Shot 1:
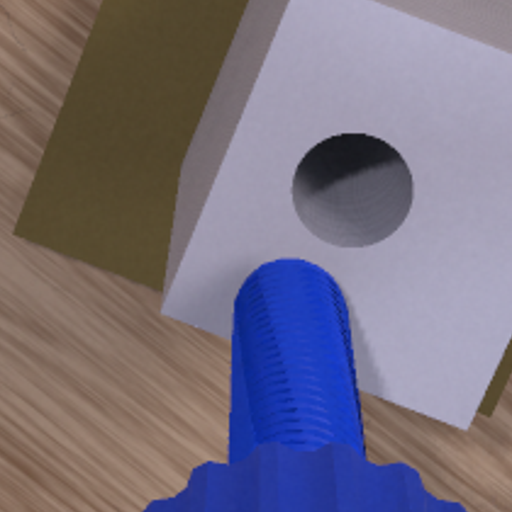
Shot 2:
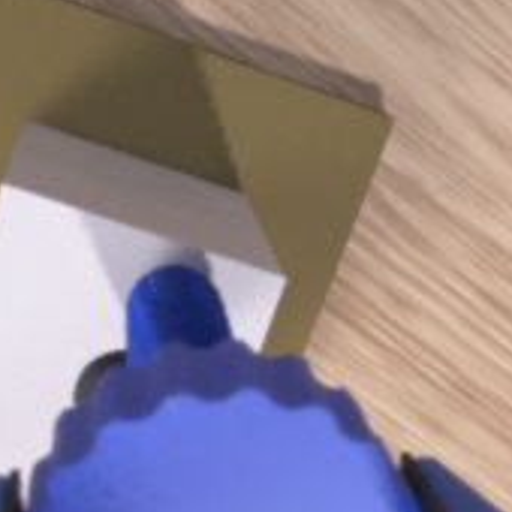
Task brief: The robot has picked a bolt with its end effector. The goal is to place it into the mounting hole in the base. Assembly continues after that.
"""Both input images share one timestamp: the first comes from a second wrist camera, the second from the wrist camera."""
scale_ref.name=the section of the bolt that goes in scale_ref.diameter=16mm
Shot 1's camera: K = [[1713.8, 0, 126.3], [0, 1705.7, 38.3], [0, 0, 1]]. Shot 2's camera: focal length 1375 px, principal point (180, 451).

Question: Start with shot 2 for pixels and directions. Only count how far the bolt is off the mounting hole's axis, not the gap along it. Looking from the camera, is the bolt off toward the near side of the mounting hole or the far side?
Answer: Near side

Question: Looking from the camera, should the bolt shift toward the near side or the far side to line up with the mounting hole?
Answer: Far side
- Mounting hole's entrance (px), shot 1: (352, 190)
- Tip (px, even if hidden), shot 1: (290, 309)
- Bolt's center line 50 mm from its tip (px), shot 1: (298, 478)
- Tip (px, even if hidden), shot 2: (174, 311)
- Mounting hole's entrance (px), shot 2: (124, 398)
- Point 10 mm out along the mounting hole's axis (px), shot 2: (125, 419)
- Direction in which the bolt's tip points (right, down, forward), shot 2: [-0.05, -0.36, 0.93]
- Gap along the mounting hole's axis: 0.0051 m
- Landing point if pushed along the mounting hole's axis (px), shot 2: (172, 302)
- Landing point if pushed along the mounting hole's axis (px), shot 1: (289, 295)
